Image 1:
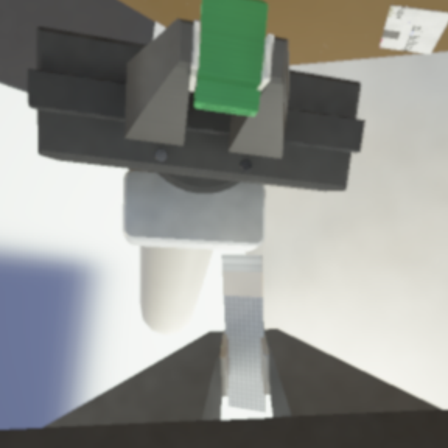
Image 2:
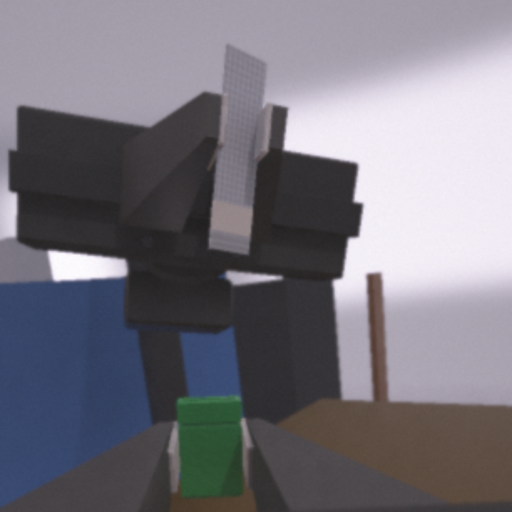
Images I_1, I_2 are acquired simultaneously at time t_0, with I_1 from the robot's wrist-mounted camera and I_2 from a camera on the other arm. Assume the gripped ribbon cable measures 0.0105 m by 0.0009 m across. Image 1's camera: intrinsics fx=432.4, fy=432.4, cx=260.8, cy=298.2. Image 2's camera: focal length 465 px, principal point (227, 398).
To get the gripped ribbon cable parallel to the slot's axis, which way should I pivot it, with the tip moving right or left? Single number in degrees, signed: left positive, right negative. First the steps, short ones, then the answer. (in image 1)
Tip at (241, 254)
30 mm back along its center line: (245, 372)
If it were straight, that would be at (230, 373)
The difference has a component of 14.6 px right
At about 3.95 px/mm, that's 14.6 / 3.95 = 3.7 mm
Its back end leans asin(3.7 / 30) = 7° that way, so its tip points left
So: -7
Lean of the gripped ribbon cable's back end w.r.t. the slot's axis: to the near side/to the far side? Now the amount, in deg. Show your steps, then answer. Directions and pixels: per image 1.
Tip at (241, 254)
30 mm back along its center line: (245, 372)
If it were straight, that would be at (230, 373)
The difference has a component of 0.4 px to the far side
At about 1.46 px/mm, that's 0.4 / 1.46 = 0.3 mm
Its back end leans asin(0.3 / 30) = 1° that way, so its tip points to the near side
So: far side, 1°
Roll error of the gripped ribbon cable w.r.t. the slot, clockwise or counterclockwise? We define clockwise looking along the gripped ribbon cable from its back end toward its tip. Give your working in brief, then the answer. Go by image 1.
Across its tip, its midline runs from (221, 254) to (262, 255)
Matched to the slot, that would run from (219, 255) to (263, 253)
So it's rolled about 33° counterclockwise
So: counterclockwise
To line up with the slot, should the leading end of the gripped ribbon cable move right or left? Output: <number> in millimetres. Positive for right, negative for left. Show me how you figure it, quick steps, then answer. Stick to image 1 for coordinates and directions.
Tip at (241, 254), slot at (226, 110)
Gap along the axis ≈ 32.9 mm
Pushed straight in, it lands at (254, 109)
Its miss has a component of 28.3 px right
Scale that way ≈ 4.38 px/mm
Offset = 28.3 / 4.38 = 6.5 mm
So: -6.5
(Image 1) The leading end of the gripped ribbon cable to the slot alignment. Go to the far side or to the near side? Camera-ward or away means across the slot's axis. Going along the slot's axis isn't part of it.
far side
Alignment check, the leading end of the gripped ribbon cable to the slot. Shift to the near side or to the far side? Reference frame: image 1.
far side
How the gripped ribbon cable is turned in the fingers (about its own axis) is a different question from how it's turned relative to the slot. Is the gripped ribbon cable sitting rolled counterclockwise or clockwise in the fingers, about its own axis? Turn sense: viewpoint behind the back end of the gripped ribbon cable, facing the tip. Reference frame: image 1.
counterclockwise
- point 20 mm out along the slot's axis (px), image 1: (219, 197)
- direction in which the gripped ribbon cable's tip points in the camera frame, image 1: [-0.02, -0.98, -0.21]
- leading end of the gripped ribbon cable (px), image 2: (229, 251)
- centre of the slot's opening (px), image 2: (208, 398)
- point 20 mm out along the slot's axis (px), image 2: (205, 310)
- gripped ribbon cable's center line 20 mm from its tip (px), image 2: (237, 156)
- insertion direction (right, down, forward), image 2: [0.03, 0.98, 0.21]
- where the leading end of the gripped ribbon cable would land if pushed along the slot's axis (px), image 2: (232, 393)
